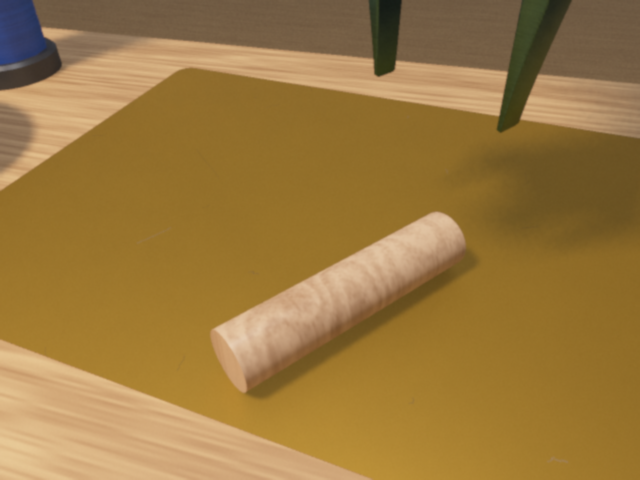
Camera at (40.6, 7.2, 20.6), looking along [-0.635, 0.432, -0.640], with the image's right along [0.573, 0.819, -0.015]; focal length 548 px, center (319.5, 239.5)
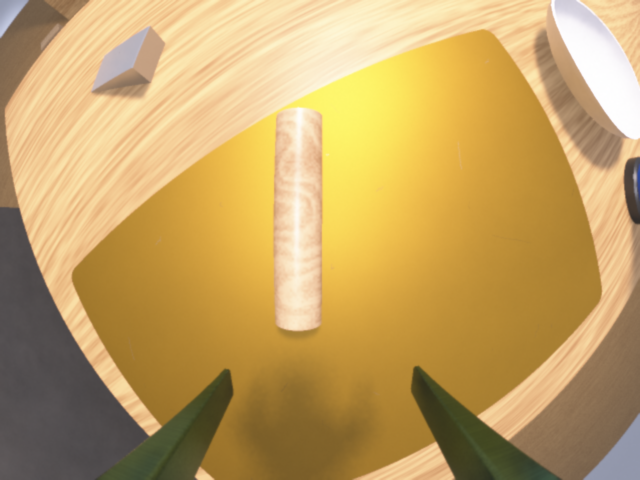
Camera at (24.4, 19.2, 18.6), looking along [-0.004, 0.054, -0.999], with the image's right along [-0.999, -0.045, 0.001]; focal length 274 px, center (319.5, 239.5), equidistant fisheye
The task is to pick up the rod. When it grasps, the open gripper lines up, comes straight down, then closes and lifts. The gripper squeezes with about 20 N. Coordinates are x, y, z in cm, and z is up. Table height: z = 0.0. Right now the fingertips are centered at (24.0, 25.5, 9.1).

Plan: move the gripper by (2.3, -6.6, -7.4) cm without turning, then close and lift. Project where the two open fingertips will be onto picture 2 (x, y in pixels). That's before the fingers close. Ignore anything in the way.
(231, 219) and (348, 216)

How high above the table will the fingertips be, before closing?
1.7 cm

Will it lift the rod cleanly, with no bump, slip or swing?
Yes

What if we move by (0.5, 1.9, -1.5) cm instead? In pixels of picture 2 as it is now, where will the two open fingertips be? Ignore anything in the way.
(234, 394) and (387, 394)

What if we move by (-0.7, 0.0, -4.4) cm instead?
(267, 341) and (400, 338)
